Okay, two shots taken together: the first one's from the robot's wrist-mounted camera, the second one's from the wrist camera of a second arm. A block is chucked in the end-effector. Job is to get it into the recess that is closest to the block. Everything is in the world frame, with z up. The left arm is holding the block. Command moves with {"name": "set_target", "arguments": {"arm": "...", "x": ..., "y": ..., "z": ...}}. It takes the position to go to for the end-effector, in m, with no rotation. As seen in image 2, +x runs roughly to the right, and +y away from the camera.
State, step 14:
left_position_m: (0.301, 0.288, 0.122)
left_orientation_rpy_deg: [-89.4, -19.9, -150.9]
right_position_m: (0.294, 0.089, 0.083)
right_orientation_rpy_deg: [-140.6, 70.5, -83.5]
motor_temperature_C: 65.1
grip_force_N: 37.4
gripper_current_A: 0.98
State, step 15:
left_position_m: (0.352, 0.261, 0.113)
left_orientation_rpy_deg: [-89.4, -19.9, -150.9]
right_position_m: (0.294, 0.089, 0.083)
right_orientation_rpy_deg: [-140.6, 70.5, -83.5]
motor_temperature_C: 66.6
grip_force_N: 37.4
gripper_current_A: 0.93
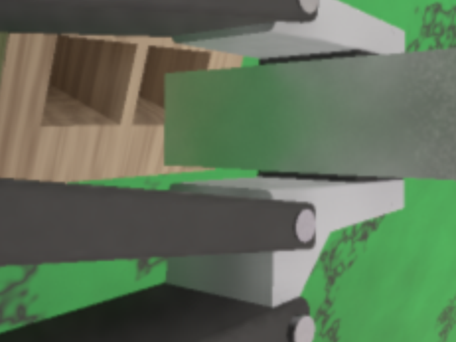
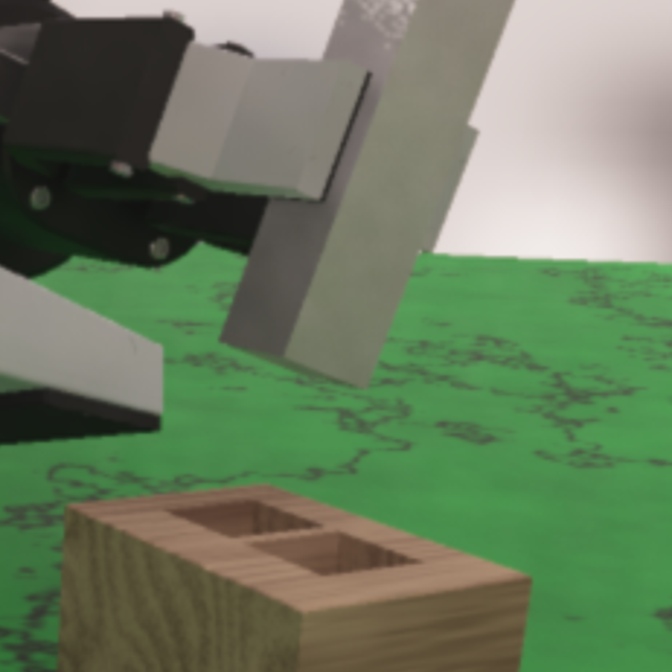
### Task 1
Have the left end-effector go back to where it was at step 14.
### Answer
{"name": "set_target", "arguments": {"arm": "left", "x": 0.301, "y": 0.288, "z": 0.122}}
